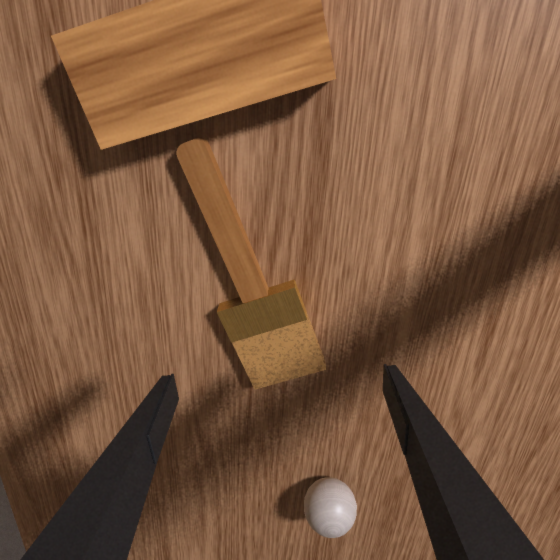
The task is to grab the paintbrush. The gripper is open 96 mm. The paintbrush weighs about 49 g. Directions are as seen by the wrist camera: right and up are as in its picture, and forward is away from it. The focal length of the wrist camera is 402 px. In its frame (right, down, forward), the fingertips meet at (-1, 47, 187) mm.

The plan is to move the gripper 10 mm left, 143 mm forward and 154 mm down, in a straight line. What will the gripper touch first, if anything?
The ball

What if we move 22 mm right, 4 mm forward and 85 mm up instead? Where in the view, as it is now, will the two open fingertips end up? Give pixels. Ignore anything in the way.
(224, 207) and (427, 195)

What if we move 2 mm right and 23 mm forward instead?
(191, 374) and (374, 366)

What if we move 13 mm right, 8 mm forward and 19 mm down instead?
(207, 421) and (405, 413)

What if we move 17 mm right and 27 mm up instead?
(213, 328) and (420, 318)

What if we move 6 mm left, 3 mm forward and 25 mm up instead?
(165, 331) and (368, 321)

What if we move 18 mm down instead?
(176, 424) and (382, 415)

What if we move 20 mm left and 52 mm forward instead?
(165, 363) and (326, 356)

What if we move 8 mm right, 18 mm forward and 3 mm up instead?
(200, 371) and (389, 363)
